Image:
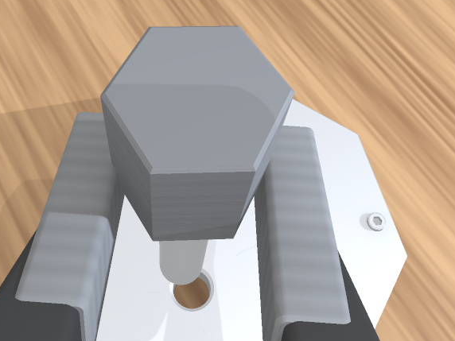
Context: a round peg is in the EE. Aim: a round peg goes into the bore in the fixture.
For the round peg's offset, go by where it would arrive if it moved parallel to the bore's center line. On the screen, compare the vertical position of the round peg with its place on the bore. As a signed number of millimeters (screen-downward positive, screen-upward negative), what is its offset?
+0.7 mm
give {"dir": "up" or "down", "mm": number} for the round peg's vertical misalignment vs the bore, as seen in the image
{"dir": "down", "mm": 0.7}
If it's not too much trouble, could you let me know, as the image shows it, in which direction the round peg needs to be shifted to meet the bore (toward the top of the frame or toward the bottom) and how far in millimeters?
Toward the top of the frame, 0.7 mm
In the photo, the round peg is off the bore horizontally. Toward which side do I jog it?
The right side
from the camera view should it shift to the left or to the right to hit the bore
to the right
